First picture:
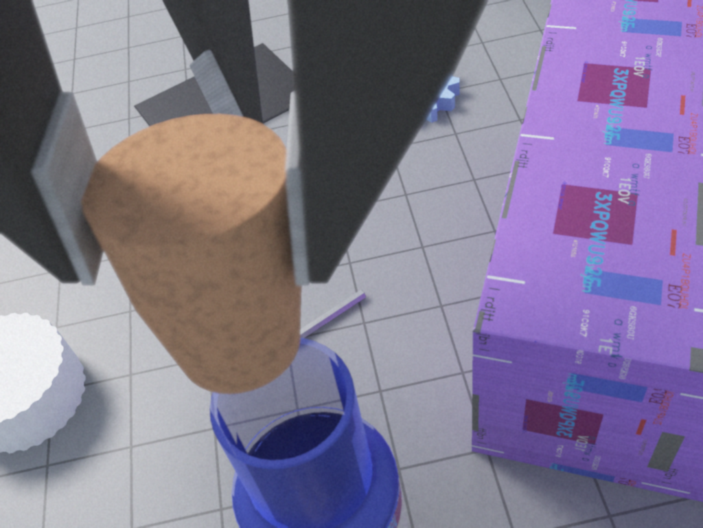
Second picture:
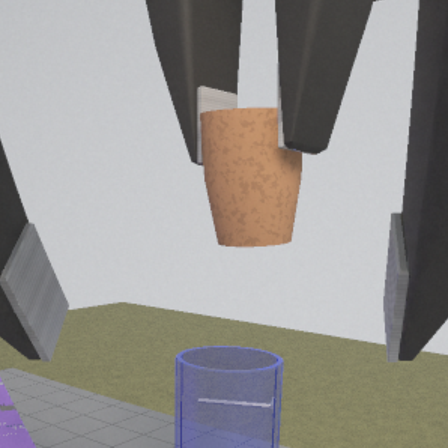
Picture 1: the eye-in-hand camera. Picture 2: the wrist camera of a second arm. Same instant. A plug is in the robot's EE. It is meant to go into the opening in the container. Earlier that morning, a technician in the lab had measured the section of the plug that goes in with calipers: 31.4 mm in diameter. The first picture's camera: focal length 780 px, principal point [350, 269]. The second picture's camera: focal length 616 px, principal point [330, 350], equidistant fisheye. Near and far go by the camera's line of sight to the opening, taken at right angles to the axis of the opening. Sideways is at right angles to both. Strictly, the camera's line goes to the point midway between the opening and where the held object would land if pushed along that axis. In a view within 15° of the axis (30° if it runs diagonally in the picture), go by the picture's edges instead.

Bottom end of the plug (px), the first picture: [240, 343]
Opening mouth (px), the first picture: [281, 398]
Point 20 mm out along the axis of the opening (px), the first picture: [264, 354]
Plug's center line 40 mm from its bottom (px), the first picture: [189, 186]
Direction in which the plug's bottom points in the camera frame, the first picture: [0.11, 0.70, 0.70]
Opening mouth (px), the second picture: [229, 357]
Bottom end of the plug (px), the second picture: [254, 241]
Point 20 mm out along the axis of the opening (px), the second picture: [232, 297]
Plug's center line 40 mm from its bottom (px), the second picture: [252, 119]
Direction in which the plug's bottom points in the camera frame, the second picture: [0.01, 0.95, 0.30]
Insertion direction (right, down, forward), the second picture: [-0.07, 0.97, 0.21]
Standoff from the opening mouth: 0.0379 m
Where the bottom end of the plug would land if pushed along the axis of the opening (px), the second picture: [248, 354]
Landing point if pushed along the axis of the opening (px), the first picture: [276, 430]
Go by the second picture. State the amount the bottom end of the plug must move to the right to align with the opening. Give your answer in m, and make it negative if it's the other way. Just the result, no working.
-0.0063
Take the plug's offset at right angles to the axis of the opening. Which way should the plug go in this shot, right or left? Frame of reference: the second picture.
It should go left.
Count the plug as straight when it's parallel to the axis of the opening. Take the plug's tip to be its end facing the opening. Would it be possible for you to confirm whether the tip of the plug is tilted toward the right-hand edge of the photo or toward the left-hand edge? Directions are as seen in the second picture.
It is tilted toward the right-hand edge.
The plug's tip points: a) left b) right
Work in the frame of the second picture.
b
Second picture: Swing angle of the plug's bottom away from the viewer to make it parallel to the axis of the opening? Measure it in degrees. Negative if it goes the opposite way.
-5
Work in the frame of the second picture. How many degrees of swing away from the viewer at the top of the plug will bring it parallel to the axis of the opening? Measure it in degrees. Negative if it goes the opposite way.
5
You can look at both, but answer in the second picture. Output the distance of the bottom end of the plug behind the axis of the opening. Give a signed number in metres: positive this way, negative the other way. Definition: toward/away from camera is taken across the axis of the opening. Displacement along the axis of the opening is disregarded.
0.0056
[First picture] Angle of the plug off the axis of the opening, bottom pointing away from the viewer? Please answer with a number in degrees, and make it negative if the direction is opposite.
-6
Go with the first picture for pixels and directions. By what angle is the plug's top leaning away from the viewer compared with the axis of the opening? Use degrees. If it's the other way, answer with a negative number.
6
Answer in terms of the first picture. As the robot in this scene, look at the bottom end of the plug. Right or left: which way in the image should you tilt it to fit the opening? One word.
right
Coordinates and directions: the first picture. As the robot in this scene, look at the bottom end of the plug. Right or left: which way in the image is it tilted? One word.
left
